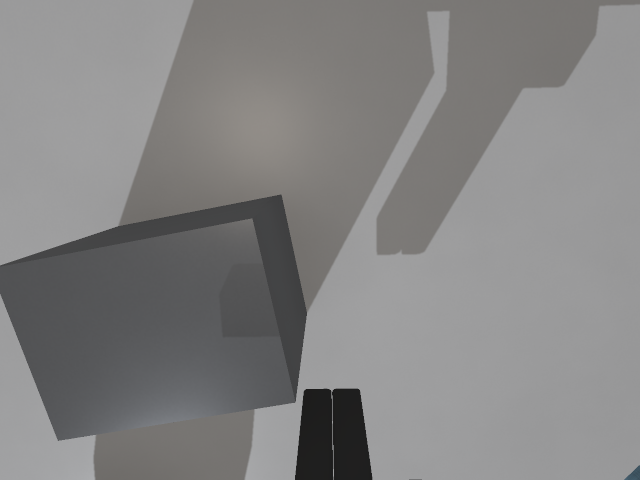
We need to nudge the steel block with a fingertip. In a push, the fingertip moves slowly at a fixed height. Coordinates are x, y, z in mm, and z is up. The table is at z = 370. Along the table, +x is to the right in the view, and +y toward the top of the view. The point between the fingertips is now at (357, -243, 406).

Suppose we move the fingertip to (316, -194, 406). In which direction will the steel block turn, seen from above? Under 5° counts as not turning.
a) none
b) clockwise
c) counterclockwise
c
